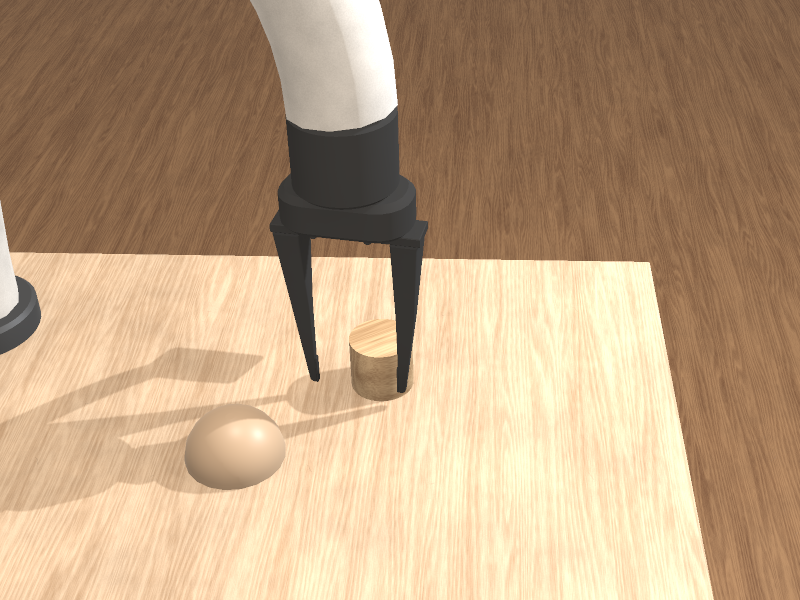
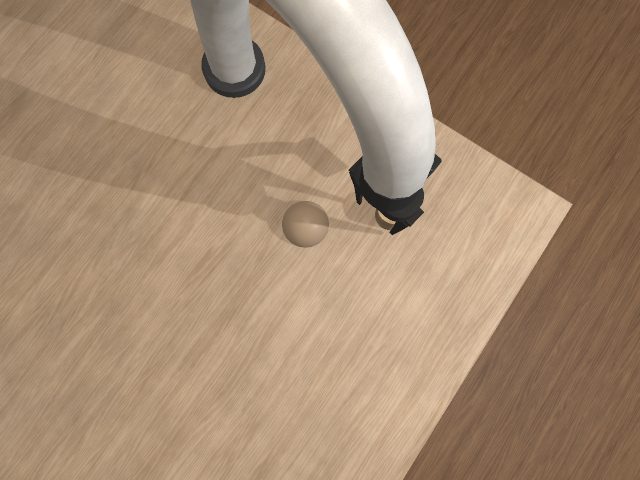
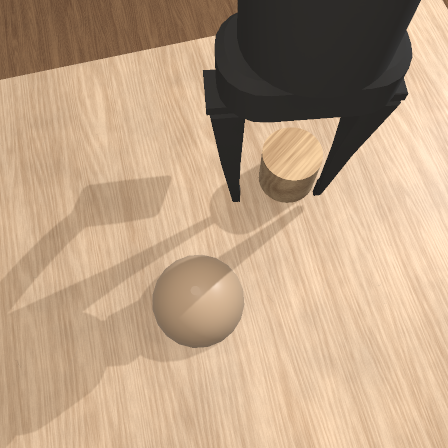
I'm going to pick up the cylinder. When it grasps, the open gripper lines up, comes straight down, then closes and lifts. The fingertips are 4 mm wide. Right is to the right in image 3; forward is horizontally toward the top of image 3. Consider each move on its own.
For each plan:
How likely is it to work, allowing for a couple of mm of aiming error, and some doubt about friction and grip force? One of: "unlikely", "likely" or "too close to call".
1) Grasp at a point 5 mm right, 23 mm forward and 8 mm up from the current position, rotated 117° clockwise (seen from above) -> likely
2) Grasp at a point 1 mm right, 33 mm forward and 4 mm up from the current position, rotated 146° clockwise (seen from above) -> too close to call
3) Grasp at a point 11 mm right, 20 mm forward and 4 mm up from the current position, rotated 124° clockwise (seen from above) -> likely
